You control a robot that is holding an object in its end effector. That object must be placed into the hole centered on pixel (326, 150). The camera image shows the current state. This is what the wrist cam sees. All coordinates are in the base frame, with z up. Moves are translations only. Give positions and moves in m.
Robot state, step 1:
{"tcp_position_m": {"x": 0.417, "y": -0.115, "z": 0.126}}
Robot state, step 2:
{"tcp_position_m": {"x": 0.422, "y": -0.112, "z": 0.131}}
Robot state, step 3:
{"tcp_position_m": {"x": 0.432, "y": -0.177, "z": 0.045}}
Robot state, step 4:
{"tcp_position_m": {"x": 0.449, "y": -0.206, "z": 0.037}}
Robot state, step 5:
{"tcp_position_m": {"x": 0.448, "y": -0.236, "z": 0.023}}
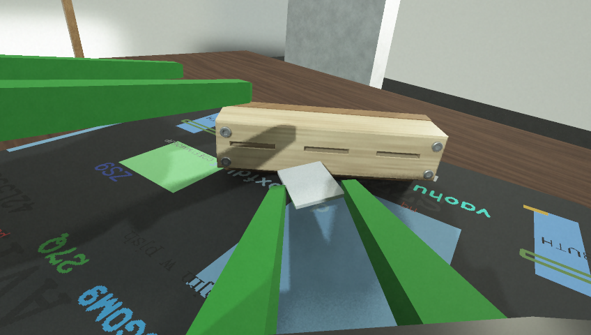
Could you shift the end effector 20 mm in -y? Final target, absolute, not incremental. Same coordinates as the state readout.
{"x": 0.448, "y": -0.256, "z": 0.023}

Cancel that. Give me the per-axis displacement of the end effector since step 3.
{"x": 0.016, "y": -0.059, "z": -0.022}
